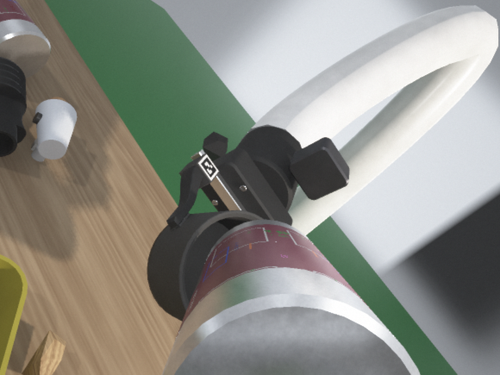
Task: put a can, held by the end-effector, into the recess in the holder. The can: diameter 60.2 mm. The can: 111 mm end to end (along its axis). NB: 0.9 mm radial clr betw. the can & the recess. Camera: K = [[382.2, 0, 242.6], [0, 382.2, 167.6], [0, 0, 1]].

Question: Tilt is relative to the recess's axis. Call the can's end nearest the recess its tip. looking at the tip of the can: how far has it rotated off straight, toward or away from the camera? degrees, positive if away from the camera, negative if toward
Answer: +29°
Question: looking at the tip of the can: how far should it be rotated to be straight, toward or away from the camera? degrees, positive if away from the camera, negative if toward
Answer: -29°
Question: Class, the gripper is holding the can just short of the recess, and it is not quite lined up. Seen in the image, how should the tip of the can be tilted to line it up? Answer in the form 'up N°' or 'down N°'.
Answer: down 16°
